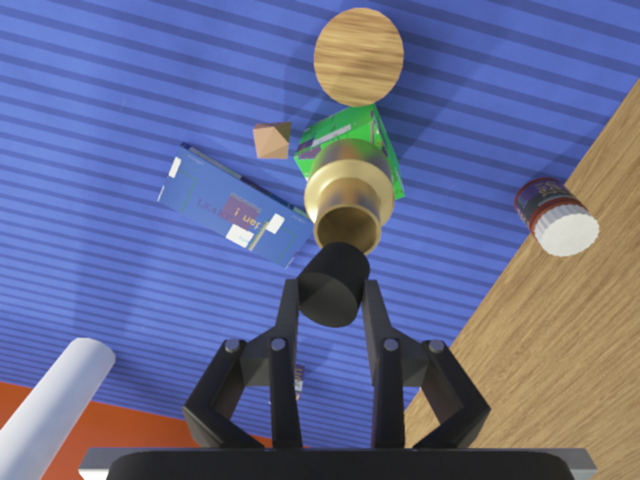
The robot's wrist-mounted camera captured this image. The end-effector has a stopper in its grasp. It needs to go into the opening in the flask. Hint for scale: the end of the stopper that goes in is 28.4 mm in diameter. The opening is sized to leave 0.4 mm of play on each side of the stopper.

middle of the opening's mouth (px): [347, 233]
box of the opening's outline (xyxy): [317, 206, 377, 257]
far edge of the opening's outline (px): [345, 256]
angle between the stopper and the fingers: 22°
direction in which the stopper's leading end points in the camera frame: [0.38, -0.53, 0.76]
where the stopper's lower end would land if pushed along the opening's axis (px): [344, 250]
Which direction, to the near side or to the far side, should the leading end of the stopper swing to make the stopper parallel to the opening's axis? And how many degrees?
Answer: 0°
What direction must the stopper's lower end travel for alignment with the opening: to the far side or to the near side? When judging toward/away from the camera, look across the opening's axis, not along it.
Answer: near side
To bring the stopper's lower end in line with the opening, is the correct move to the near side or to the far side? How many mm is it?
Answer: 10.3 mm to the near side
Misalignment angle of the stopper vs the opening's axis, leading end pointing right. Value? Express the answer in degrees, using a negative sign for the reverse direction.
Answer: 17
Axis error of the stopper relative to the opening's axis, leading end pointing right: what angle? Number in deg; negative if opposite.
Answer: 17
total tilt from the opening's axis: 17°
